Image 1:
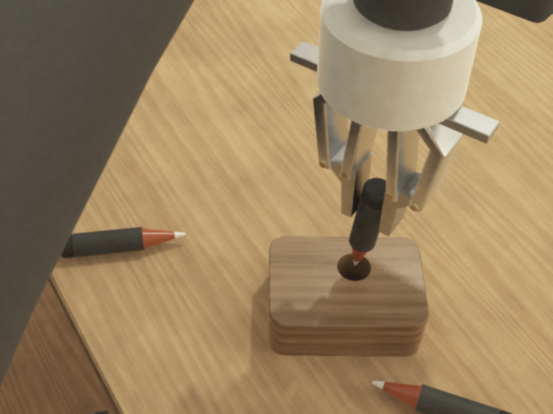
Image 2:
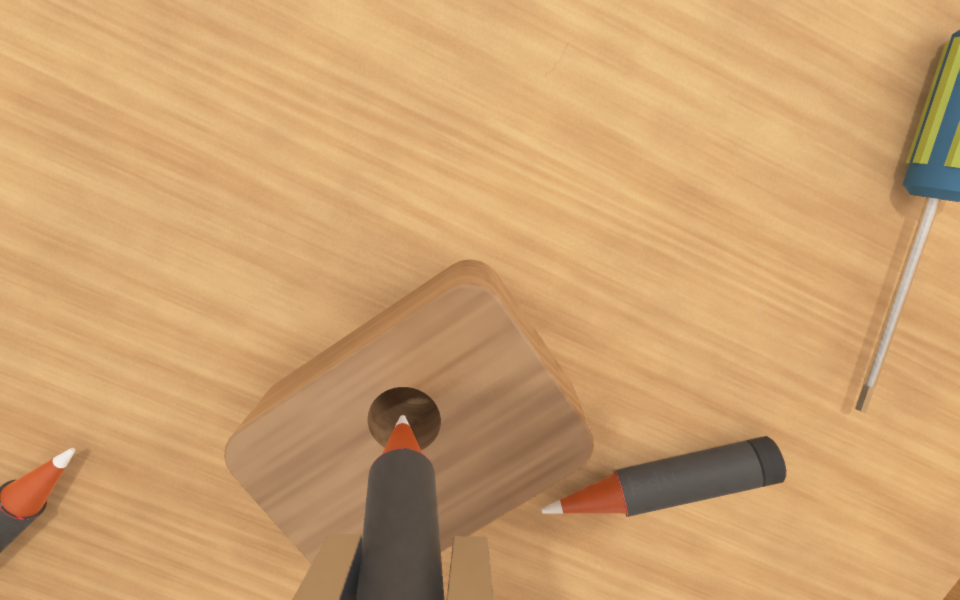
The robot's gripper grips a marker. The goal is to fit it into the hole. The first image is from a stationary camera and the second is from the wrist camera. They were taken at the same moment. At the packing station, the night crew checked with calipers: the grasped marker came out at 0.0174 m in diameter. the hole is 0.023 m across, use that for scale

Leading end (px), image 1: [355, 264]
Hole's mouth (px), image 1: [354, 267]
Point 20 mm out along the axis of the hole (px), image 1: [356, 249]
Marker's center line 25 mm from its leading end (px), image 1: [360, 245]
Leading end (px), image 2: [402, 417]
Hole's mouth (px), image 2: [404, 420]
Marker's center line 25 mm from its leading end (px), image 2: [402, 464]
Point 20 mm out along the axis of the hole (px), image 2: [396, 453]
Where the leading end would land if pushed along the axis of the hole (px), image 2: [403, 415]
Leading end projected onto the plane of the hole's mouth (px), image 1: [354, 265]

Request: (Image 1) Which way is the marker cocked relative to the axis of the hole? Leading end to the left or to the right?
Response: Left

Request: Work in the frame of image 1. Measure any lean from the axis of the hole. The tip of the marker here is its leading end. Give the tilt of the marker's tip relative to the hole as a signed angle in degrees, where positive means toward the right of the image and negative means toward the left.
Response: -4°

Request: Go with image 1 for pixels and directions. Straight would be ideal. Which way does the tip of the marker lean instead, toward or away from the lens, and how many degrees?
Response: Away from the lens, 6°

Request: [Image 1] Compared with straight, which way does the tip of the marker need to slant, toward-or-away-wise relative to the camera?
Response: Toward the camera

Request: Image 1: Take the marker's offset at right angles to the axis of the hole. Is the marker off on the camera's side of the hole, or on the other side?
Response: the other side

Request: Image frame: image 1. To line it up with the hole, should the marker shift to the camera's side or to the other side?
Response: the camera's side

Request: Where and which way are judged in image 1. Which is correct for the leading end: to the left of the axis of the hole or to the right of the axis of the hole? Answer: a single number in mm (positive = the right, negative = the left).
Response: 0.4
